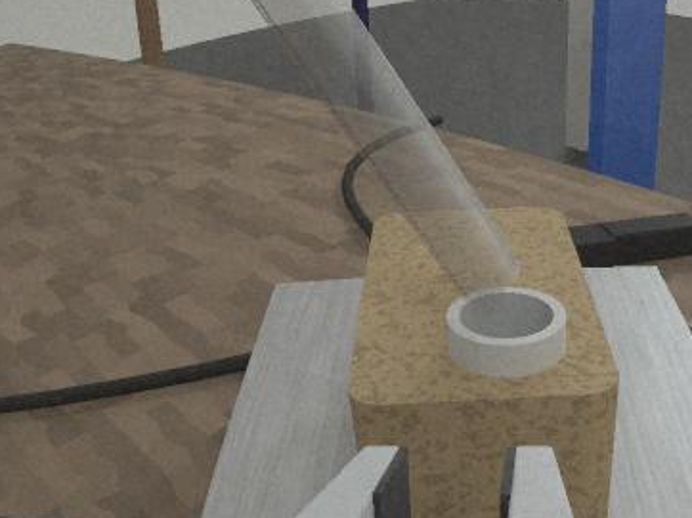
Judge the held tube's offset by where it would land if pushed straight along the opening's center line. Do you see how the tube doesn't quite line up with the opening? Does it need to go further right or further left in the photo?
It needs to go further right.

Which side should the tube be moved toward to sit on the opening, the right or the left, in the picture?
right

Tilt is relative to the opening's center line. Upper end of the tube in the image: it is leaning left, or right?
left

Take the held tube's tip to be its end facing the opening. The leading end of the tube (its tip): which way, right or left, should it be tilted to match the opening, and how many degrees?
Left, 29°

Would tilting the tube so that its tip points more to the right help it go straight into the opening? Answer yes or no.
no

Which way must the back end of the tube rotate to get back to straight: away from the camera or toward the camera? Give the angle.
Away from the camera, 5°

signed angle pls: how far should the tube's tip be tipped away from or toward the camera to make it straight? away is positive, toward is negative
-5°

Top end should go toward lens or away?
away

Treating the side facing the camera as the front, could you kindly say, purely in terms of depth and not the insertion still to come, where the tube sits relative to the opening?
Behind it

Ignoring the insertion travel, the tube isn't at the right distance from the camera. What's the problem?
It's too far from the camera.

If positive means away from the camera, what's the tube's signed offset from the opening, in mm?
+2.2 mm
